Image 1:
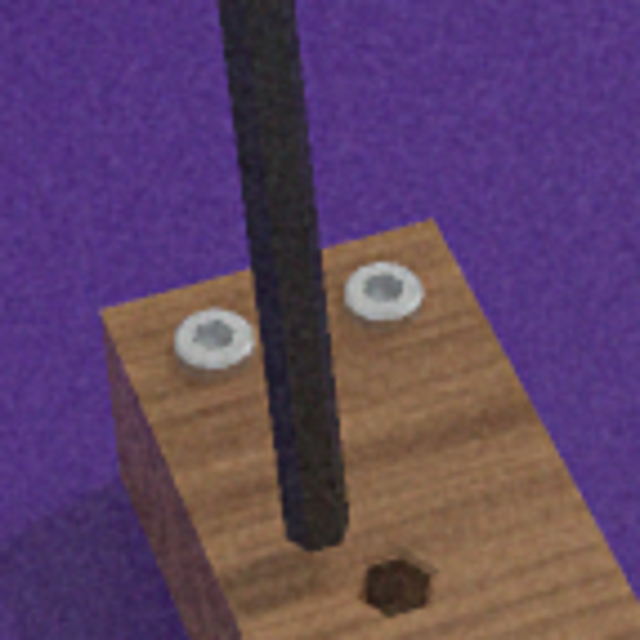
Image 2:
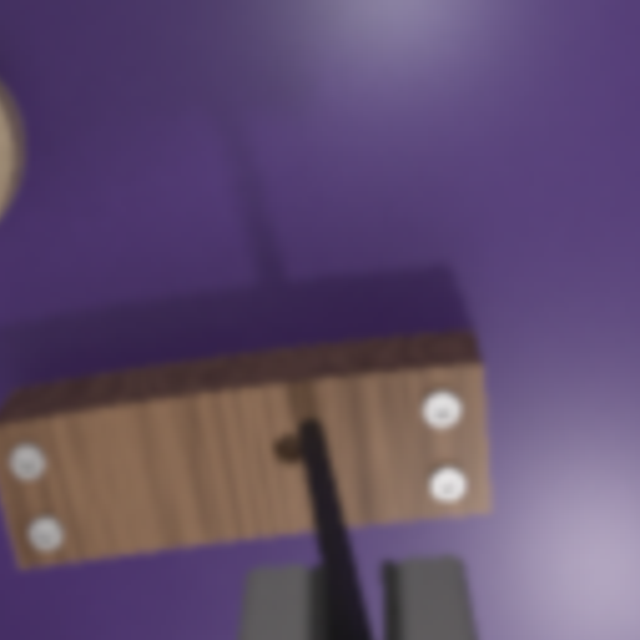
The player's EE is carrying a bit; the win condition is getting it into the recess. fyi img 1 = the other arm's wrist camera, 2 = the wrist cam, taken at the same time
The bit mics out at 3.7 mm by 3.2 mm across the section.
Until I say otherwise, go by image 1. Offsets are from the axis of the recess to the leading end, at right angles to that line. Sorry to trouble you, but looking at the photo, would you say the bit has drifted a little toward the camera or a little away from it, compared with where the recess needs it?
away
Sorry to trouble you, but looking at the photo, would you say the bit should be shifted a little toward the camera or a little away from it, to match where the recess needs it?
toward
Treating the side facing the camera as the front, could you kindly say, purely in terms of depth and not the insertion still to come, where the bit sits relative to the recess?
Behind it
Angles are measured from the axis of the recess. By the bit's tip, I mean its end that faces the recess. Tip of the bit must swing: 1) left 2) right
1
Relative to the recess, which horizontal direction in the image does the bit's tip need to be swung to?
Left
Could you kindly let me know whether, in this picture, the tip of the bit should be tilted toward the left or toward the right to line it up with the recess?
The tip should be tilted toward the left.
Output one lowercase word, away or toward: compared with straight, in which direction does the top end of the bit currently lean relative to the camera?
away
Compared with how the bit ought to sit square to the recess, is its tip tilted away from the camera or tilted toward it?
Toward it
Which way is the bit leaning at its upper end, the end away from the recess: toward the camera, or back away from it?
Back away from it
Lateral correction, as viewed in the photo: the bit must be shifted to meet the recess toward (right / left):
Right
